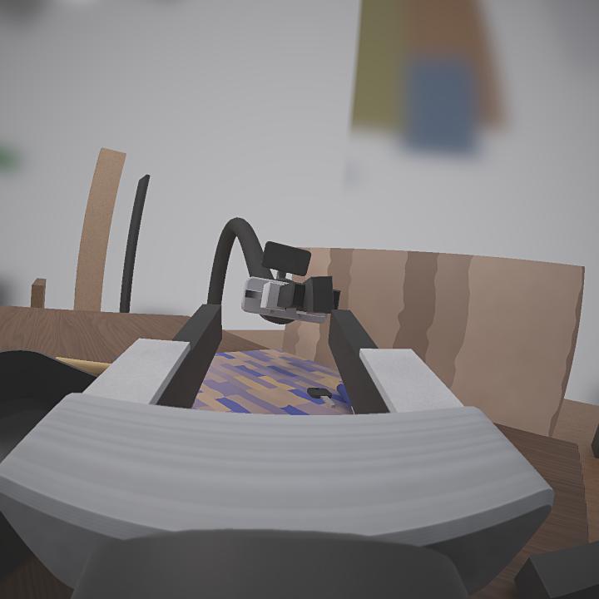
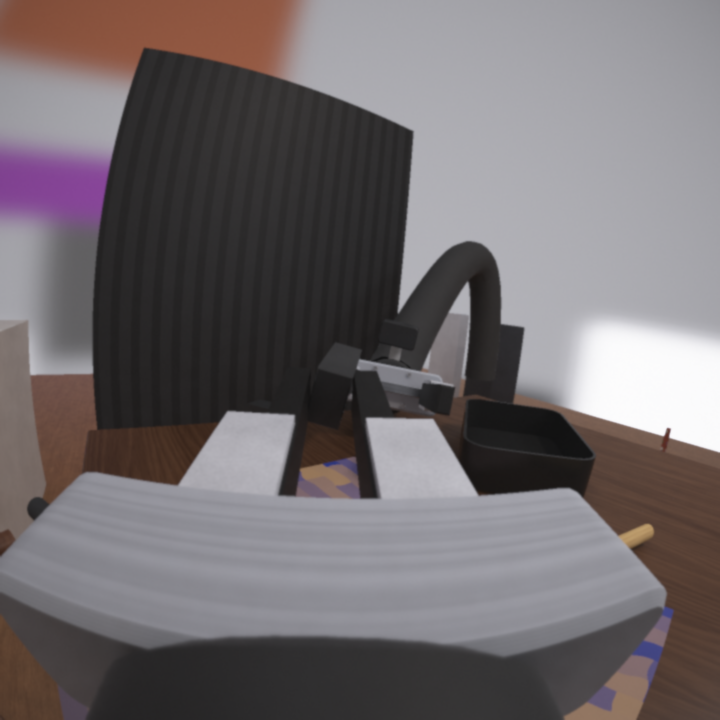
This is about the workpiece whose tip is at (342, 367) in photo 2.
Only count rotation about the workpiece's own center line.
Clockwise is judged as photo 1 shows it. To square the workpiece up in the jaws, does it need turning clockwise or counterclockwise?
Clockwise
